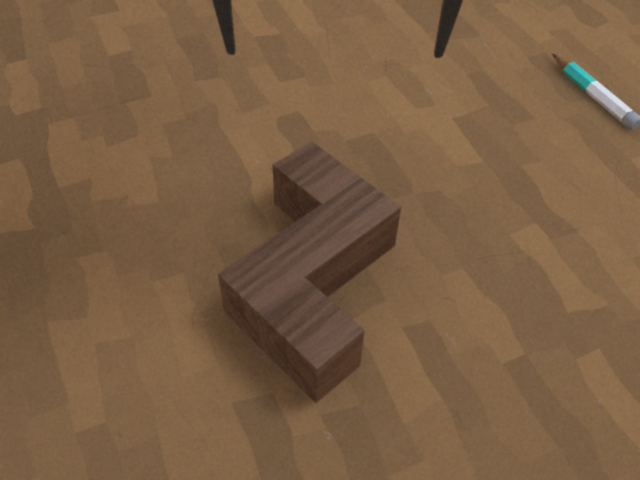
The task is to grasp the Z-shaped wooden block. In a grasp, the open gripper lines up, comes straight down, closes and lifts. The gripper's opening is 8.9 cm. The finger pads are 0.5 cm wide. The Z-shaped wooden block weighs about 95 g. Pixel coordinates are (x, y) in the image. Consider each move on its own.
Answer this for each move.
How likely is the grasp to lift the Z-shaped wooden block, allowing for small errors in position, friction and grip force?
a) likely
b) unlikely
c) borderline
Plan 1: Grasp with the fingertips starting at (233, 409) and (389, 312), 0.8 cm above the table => a
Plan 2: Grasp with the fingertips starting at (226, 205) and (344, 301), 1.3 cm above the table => a
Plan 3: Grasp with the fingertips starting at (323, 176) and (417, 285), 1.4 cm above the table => b
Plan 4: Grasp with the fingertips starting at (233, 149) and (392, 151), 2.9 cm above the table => b
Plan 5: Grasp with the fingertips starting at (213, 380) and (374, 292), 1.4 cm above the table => a
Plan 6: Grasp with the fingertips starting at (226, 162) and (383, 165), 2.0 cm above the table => b
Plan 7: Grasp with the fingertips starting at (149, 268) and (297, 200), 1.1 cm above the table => b
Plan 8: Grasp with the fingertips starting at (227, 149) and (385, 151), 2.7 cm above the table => b
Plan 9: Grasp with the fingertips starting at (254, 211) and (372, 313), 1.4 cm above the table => a
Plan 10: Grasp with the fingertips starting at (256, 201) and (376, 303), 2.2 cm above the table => a
